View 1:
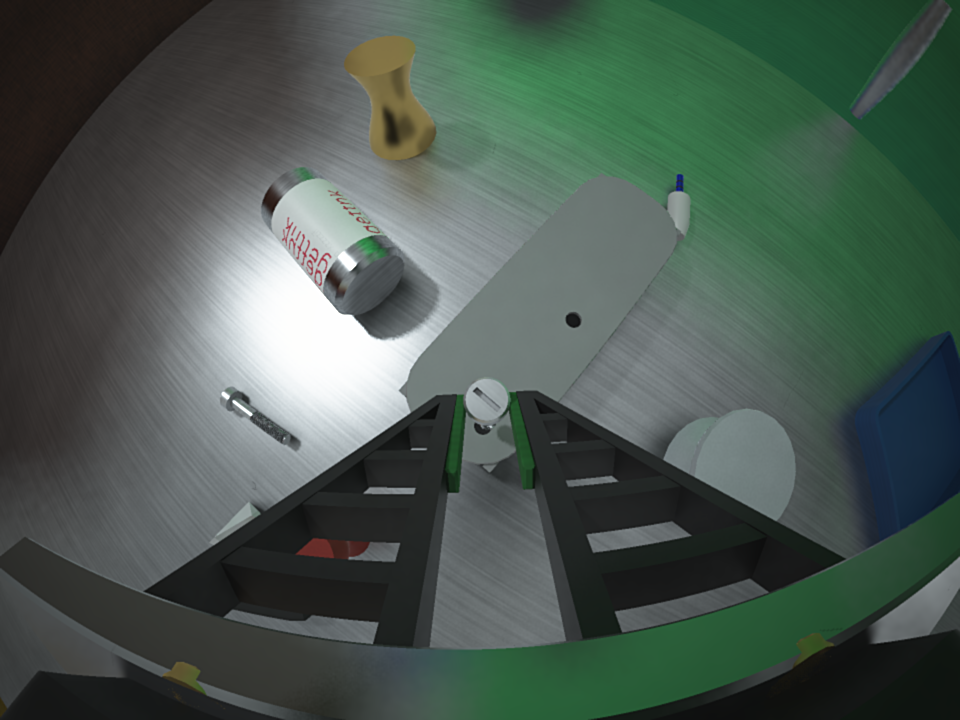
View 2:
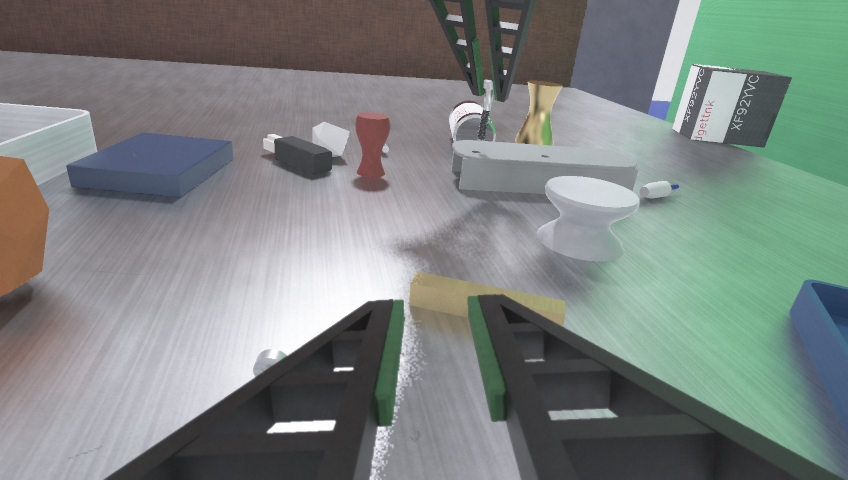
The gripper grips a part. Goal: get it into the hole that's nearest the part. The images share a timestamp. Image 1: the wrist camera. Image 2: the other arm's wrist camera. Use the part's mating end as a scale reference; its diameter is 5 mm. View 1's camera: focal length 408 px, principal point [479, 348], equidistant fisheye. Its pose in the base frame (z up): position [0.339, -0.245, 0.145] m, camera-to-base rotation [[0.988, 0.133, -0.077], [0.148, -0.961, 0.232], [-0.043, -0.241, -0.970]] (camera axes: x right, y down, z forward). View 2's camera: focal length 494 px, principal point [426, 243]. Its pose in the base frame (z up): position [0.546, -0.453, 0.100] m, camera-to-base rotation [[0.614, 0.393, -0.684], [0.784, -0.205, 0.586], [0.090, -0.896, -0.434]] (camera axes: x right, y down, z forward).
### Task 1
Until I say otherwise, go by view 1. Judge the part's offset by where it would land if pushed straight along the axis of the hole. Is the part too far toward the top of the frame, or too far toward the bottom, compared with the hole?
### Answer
Too far toward the top
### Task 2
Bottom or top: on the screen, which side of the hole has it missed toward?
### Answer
top
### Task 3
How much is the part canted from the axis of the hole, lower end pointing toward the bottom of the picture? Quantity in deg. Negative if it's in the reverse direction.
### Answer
4
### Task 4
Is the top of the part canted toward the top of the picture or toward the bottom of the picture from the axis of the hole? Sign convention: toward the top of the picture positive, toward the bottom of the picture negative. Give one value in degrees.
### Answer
4
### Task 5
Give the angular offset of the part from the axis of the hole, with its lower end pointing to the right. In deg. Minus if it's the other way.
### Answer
-1
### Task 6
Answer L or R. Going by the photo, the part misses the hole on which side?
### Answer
R
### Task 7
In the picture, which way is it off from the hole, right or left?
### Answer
right
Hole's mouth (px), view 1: [482, 425]
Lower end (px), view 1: [487, 421]
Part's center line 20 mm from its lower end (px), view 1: [487, 410]
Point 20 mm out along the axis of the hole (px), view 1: [480, 421]
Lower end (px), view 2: [480, 139]
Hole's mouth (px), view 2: [476, 151]
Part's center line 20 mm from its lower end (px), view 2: [487, 106]
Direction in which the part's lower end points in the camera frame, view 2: [-0.14, 0.91, 0.40]
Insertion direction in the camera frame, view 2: [-0.09, 0.90, 0.43]
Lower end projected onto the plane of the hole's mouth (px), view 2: [479, 152]
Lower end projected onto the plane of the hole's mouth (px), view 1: [488, 423]
